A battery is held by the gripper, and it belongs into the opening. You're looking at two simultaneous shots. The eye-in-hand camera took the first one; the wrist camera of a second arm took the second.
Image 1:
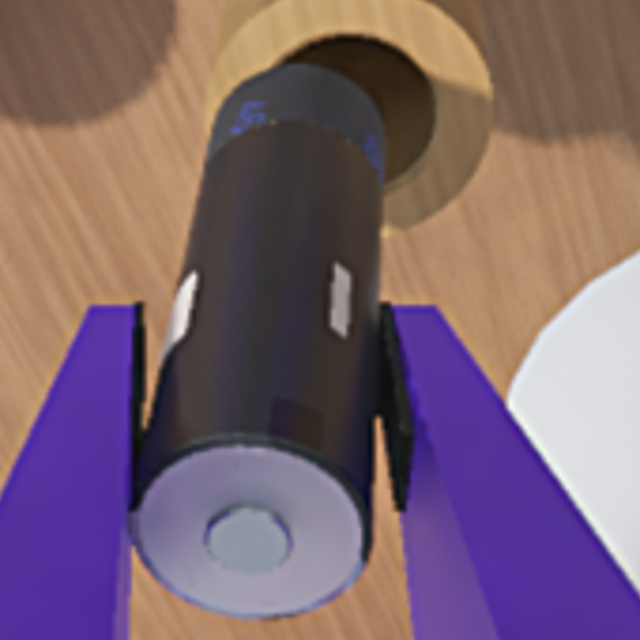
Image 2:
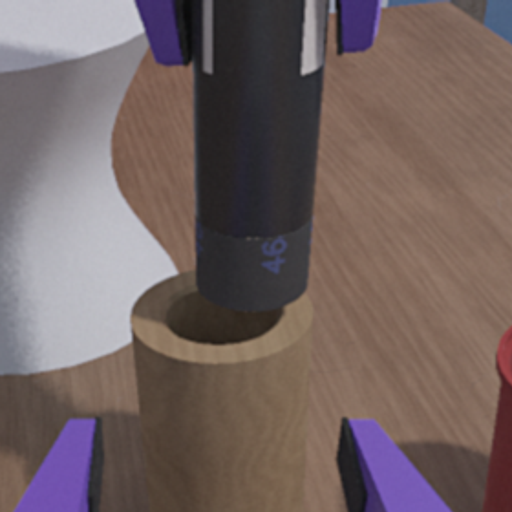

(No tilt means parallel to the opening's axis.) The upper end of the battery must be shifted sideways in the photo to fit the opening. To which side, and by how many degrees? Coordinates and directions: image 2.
Left, 1.6°
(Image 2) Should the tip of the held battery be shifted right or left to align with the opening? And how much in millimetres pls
Left, 5.9 mm
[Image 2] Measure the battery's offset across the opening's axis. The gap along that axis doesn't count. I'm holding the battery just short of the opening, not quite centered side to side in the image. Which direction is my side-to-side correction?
Leftward.
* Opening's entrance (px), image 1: (348, 119)
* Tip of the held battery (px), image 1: (297, 143)
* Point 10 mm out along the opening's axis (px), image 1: (347, 159)
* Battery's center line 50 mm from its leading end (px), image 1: (266, 392)
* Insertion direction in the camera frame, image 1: [0.08, -0.60, 0.80]
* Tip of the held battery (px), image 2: (251, 282)
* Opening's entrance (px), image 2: (220, 311)
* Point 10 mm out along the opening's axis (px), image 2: (219, 264)
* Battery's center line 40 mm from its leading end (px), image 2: (258, 60)
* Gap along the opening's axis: 6.7 mm
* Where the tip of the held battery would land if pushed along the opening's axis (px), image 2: (251, 314)
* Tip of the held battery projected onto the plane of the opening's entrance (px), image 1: (299, 116)
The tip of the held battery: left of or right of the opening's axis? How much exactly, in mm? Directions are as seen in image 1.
Left, 6.0 mm
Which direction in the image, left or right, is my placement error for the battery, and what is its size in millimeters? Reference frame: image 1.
Left, 6.0 mm
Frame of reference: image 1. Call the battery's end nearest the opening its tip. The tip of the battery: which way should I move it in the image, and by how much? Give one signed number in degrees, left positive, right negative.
1.7°
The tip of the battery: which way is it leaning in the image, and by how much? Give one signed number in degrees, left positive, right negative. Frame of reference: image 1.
-1.7°
